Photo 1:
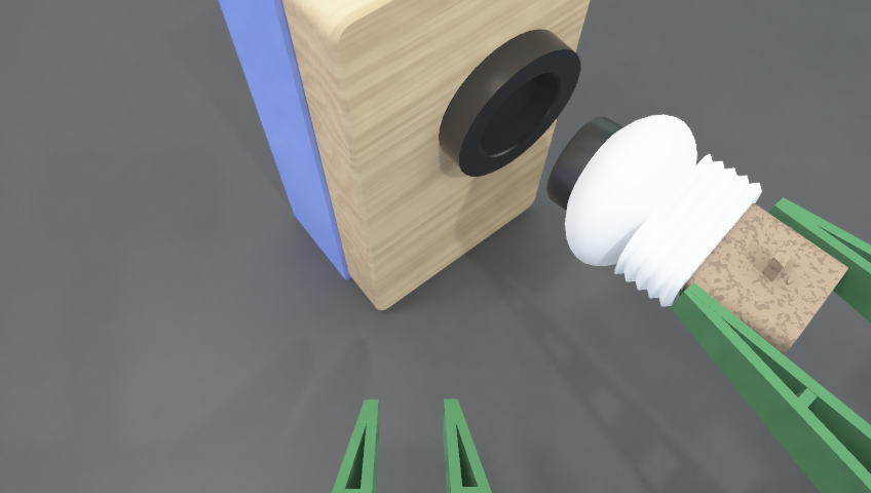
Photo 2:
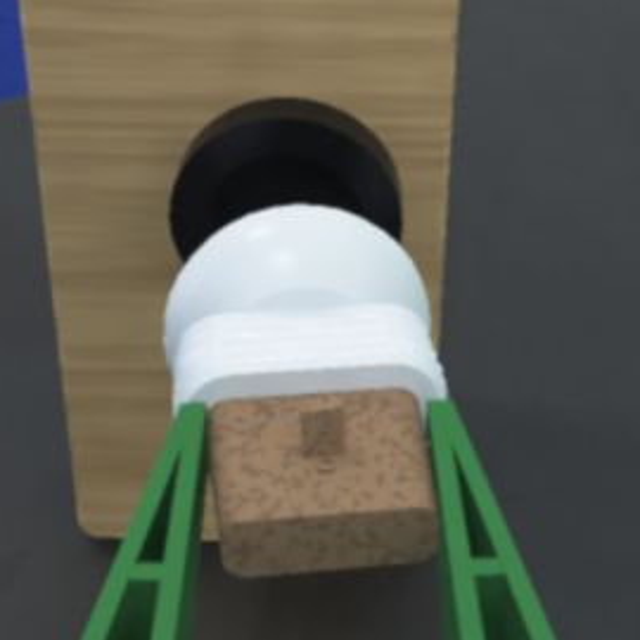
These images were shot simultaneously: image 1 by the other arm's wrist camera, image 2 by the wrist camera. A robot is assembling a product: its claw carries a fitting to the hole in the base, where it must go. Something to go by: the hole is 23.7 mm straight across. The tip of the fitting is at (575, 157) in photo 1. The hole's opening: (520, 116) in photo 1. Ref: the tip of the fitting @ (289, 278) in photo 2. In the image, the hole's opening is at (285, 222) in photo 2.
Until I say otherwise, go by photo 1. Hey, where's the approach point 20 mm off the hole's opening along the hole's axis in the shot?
(581, 175)
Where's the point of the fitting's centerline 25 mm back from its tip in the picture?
(673, 220)
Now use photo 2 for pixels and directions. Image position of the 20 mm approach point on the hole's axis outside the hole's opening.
(275, 297)
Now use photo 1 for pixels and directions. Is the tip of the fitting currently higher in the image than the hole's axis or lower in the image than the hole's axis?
Higher
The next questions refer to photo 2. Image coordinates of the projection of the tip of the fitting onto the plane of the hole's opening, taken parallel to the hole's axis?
(297, 219)
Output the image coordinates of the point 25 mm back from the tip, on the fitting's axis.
(305, 374)
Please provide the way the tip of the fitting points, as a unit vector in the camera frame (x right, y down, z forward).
[-0.13, -0.36, 0.92]
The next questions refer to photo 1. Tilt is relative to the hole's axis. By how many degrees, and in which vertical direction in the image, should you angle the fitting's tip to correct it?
10° up
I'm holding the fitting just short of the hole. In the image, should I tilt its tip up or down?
Up
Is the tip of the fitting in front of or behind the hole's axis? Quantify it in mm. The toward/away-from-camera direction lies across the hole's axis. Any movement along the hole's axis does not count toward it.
0 mm
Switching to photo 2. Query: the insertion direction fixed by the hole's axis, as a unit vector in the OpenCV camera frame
[0.02, -0.45, 0.89]
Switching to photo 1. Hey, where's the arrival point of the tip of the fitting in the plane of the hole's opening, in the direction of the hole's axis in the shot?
(527, 111)
